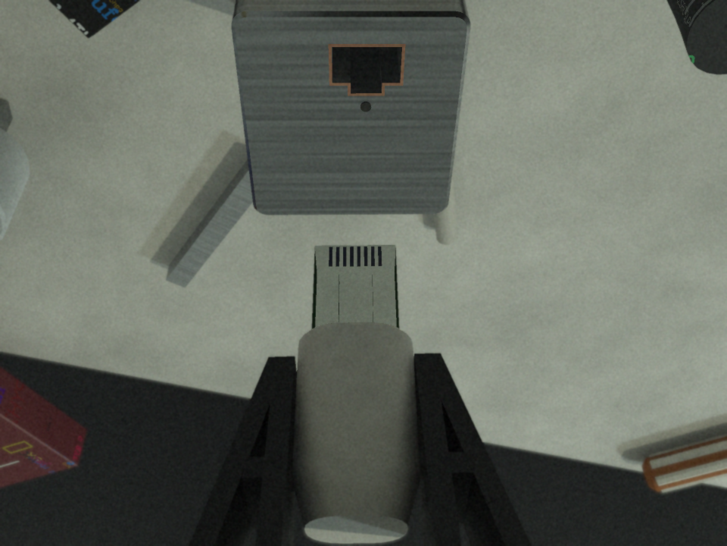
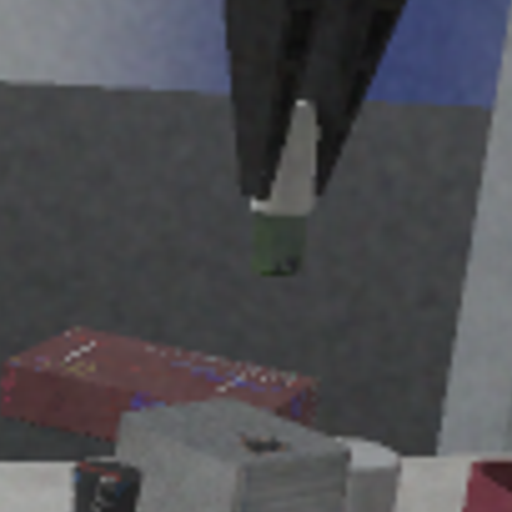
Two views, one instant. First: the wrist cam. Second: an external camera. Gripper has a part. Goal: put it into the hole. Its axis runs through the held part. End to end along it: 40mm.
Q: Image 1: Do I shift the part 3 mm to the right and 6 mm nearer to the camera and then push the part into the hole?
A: No. Tilt the part's tail end 6° nearer to the camera, pivoting on its tip. Then make that move, and push it straight in.
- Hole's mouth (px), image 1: [366, 65]
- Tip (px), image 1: [355, 258]
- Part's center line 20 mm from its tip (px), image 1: [355, 378]
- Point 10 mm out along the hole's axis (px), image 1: [368, 97]
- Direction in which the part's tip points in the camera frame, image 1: [-0.01, -0.80, 0.60]
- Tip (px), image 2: [277, 273]
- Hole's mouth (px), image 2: [266, 446]
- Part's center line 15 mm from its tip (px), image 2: [281, 210]
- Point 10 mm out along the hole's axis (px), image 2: [271, 407]
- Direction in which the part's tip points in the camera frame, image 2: [-0.06, 0.92, 0.39]
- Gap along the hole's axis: 41 mm
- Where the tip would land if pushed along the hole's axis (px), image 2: [255, 438]
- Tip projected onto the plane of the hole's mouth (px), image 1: [351, 95]

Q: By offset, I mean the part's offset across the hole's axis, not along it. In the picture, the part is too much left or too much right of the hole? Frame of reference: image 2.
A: Too much left
